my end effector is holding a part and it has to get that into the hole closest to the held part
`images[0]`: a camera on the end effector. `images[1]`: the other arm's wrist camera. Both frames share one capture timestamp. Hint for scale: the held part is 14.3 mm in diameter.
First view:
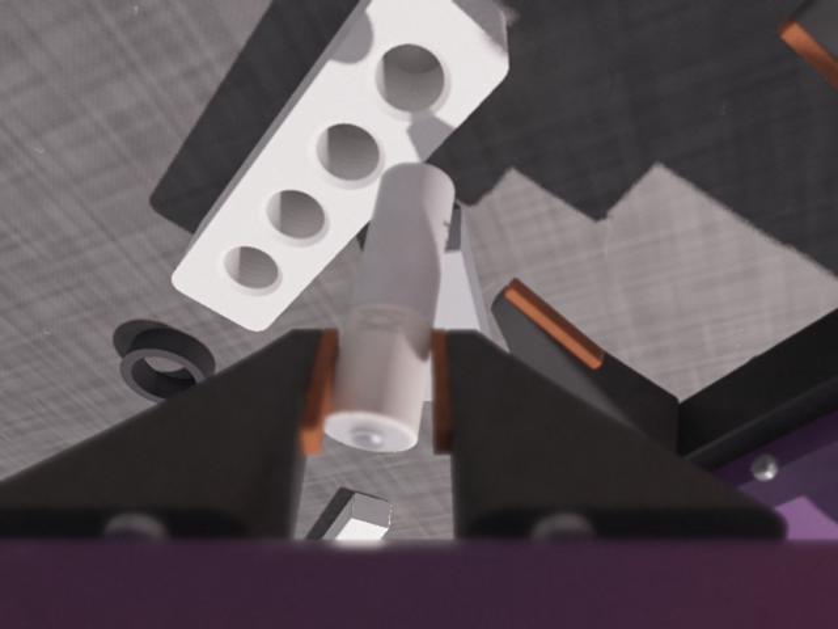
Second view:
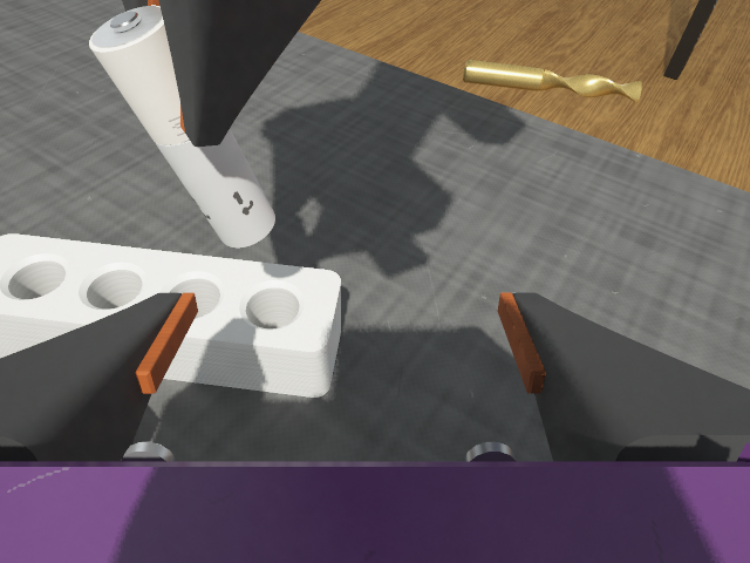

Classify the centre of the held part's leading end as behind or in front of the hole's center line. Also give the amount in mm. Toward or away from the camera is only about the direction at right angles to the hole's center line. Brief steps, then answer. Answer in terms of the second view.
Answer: The second view: tip at (248, 226), hole at (272, 304)
The first view: tip at (417, 187), hole at (408, 82)
Let g be the gap along the axis, d the offset away from the second view's camera, and s the offset to the right in the second view
s ≈ -2.8 mm
In the second view it looks 19.6 mm out along the axis: 0.64 g + 0.77 d + 0.01 s = 19.6
In the first view it looks 5.1 mm across the axis (right is positive): -0.99 d + 0.12 s = 5.1
Solving: g = 37.3 mm, d = -5.5 mm
=> 5.5 mm in front
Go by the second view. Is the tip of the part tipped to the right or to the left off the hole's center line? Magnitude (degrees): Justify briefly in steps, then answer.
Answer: Tip at (248, 226)
50 mm back along its center line: (127, 25)
If it were straight, that would be at (208, 8)
The difference has a component of 83.8 px to the left
At about 6.16 px/mm, that's 83.8 / 6.16 = 13.6 mm
Its tail end leans asin(13.6 / 50) = 16° that way, so its tip points to the right
=> 16° right
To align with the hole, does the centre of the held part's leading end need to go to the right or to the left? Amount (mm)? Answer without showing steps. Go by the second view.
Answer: 2.8 mm right
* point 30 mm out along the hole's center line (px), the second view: (260, 231)
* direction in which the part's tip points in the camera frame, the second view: [0.22, 0.59, 0.78]
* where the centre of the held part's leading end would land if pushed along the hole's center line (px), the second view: (265, 319)
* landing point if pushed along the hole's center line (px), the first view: (428, 100)
